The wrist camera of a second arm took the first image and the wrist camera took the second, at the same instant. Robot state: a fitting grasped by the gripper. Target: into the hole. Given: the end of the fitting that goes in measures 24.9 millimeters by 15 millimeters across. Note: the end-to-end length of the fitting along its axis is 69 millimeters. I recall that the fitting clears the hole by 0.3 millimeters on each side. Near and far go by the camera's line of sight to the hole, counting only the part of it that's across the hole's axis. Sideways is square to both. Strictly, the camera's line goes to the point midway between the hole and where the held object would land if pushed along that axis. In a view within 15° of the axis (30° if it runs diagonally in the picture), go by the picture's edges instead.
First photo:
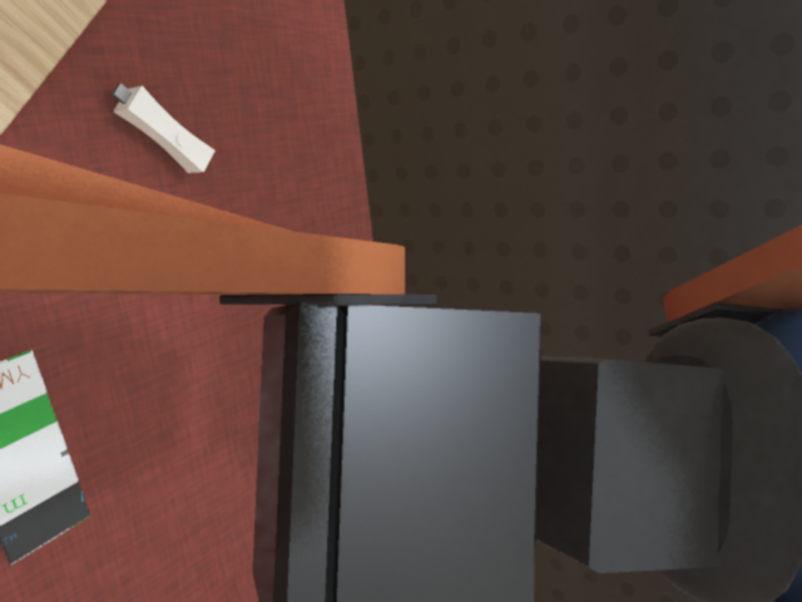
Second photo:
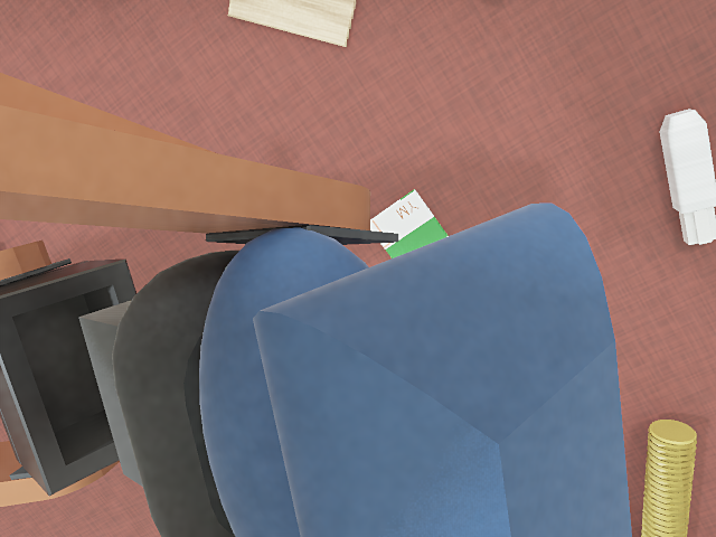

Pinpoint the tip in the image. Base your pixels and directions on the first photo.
[559, 454]
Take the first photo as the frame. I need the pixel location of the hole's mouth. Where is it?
[490, 455]
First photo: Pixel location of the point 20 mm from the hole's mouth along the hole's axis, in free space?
[636, 451]
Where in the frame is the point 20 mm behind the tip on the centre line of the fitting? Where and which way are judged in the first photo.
[682, 456]
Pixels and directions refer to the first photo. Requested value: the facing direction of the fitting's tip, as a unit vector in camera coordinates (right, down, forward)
[-0.93, -0.10, -0.34]
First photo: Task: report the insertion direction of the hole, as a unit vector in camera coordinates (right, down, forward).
[-0.95, -0.05, -0.29]
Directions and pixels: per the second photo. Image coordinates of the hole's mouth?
[89, 372]
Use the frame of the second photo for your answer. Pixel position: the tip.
[146, 376]
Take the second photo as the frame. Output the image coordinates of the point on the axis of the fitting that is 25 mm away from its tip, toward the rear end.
[235, 408]
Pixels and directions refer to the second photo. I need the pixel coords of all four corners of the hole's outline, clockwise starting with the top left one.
[12, 316], [112, 284], [156, 421], [65, 465]
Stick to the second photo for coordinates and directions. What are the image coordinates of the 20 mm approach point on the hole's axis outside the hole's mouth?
[134, 391]
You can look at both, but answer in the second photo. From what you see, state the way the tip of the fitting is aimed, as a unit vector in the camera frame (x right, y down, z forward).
[-0.70, -0.03, 0.71]
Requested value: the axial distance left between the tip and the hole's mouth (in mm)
12
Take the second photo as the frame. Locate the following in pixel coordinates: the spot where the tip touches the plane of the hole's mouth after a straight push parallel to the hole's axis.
[119, 367]
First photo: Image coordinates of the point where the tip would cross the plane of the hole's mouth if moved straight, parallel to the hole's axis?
[473, 456]
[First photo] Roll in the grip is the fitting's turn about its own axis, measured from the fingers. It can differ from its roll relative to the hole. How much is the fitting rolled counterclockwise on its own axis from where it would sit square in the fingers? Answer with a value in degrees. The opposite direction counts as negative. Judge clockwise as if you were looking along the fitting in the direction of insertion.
16
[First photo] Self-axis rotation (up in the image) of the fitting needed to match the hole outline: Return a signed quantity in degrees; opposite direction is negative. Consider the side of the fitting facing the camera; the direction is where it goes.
-2
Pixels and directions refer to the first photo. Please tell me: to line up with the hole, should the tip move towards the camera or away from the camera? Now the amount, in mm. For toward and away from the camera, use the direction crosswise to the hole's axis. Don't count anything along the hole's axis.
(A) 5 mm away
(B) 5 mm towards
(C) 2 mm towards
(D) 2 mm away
B
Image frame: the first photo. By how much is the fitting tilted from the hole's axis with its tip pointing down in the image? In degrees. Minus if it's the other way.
-2
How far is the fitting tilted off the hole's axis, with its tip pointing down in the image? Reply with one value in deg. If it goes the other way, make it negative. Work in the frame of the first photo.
-2
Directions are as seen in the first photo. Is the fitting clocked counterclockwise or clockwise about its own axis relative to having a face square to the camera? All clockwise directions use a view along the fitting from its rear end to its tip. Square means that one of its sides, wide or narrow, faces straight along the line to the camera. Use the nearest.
counterclockwise
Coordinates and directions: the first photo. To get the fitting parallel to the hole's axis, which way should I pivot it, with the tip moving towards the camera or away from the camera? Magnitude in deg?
4° away
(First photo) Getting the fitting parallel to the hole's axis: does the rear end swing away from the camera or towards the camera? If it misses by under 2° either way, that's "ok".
towards
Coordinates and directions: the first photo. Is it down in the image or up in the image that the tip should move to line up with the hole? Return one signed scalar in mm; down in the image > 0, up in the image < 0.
0
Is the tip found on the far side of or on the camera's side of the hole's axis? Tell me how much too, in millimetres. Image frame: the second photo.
4 mm to the far side
